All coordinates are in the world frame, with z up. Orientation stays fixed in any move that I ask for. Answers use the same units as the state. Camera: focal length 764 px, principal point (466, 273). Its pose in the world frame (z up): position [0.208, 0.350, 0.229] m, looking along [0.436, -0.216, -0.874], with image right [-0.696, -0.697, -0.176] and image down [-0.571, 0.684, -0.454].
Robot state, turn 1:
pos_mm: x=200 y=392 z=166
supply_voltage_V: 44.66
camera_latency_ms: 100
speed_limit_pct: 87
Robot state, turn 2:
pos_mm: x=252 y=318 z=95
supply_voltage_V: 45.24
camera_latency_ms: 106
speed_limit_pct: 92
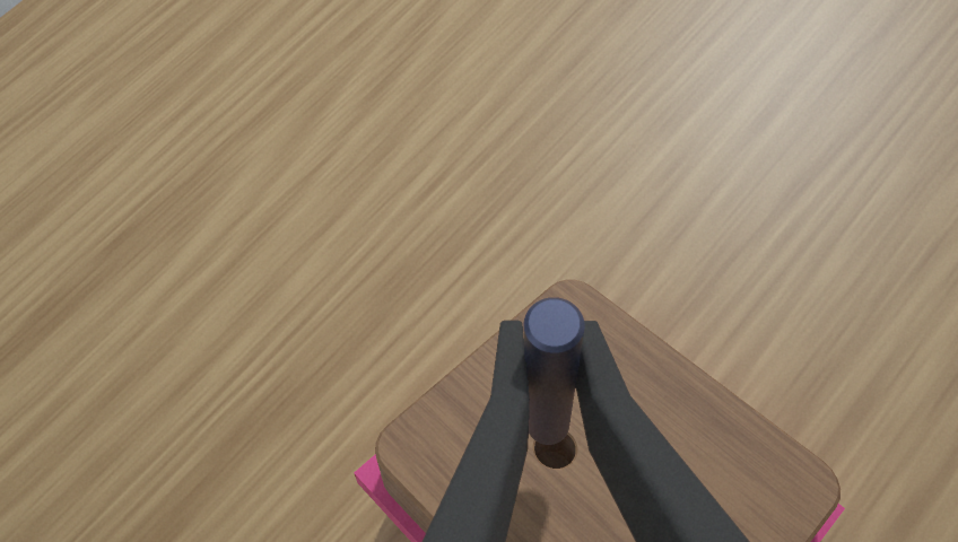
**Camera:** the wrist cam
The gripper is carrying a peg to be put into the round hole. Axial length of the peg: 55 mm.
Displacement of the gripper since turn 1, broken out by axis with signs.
x=52 y=-74 z=-71

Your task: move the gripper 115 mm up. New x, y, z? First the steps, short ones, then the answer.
Now at x=252 y=318 z=95
Move by x=0 y=0 z=115
x: 252 + 0 = 252
y: 318 + 0 = 318
z: 95 + 115 = 210
=> x=252 y=318 z=210

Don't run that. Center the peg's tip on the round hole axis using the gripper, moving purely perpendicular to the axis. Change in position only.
x=-1 y=-3 z=-1
